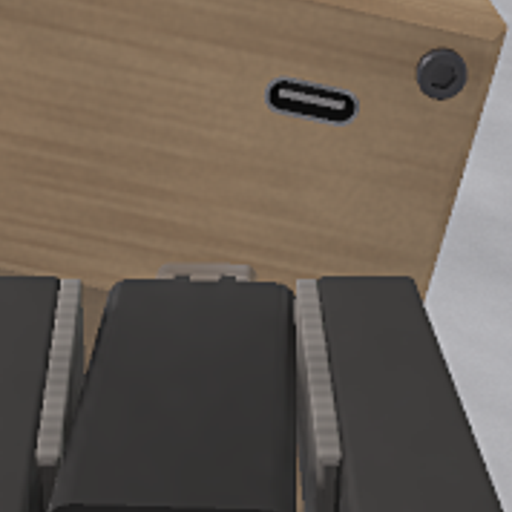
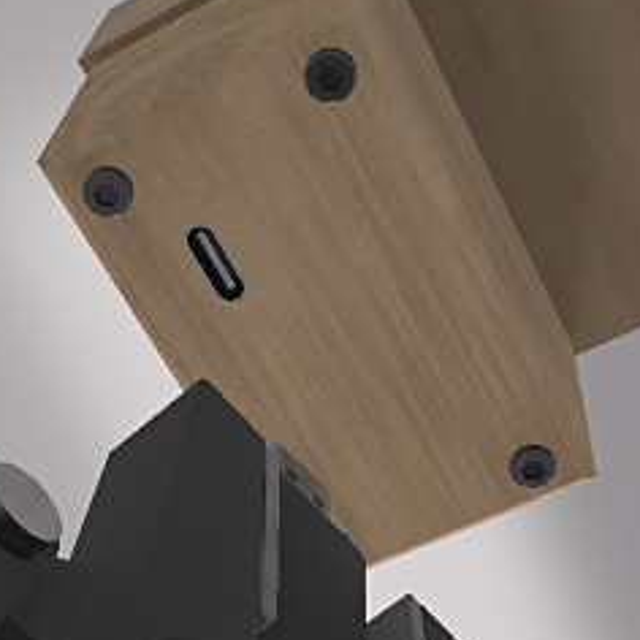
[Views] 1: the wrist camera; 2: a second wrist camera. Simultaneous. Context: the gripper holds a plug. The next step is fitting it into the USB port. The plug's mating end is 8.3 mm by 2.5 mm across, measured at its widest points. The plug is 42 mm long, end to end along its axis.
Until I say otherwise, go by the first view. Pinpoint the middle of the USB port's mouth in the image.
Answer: [311, 101]

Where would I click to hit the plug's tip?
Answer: [207, 276]

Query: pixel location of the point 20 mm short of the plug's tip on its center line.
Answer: [192, 383]

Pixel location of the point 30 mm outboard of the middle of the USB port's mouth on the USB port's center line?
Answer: [332, 204]

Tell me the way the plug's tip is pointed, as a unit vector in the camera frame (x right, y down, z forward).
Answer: [0.06, -0.42, 0.90]

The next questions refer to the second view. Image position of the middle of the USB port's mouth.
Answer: [215, 264]

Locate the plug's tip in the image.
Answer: [295, 475]

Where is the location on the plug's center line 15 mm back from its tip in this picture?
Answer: [288, 581]

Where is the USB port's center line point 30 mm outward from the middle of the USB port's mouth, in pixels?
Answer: [177, 403]

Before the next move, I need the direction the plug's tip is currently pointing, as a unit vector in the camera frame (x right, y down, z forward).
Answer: [0.04, -0.61, 0.79]

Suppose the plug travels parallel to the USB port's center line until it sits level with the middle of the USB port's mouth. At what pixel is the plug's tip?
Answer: [317, 308]

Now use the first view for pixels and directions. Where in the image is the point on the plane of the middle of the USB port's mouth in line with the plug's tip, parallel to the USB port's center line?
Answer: [207, 148]

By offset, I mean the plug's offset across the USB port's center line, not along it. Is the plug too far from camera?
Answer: Yes

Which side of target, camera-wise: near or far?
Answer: Far.

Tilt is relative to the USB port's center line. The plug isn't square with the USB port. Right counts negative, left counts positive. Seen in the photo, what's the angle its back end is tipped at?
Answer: 2.9°

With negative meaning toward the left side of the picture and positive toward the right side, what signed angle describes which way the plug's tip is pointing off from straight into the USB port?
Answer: +2.9°

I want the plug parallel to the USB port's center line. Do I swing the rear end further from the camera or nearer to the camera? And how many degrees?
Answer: 0.6 deg further

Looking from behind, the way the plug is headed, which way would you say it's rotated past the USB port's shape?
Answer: Counterclockwise.

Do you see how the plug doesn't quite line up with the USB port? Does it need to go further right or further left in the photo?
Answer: It needs to go further right.

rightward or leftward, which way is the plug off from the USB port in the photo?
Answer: leftward

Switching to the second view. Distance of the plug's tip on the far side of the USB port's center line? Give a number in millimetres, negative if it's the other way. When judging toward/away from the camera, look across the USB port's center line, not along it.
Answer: 3

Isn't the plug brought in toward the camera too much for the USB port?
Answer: No
